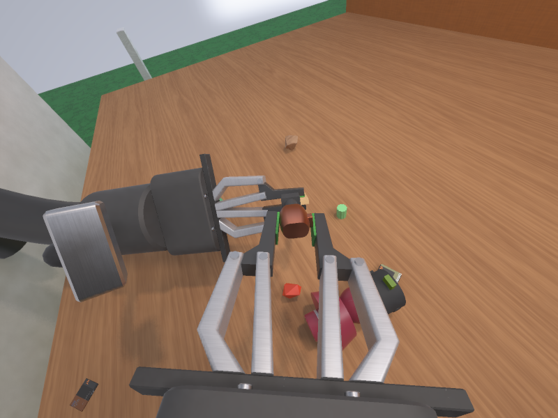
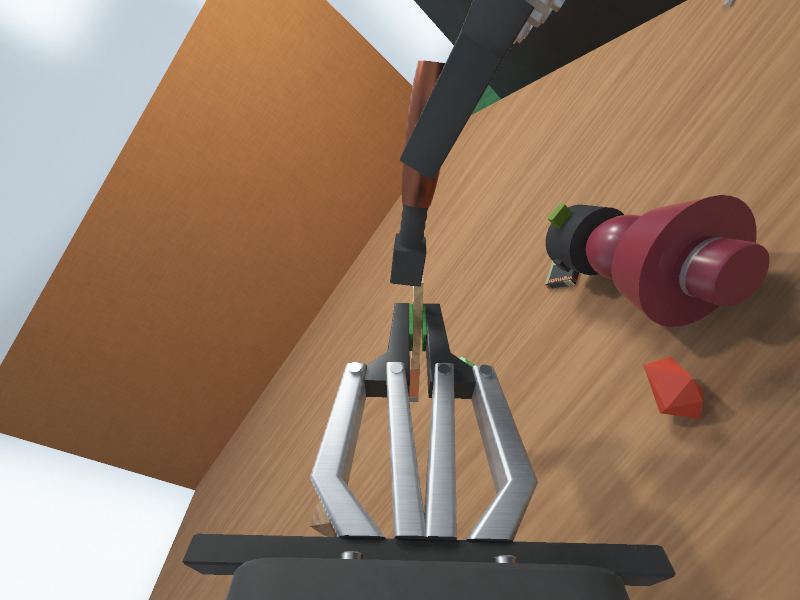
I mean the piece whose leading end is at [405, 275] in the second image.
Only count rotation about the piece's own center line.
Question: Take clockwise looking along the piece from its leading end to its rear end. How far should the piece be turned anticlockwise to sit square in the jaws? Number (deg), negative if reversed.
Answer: 9

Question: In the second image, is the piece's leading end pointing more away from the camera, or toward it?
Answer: Away
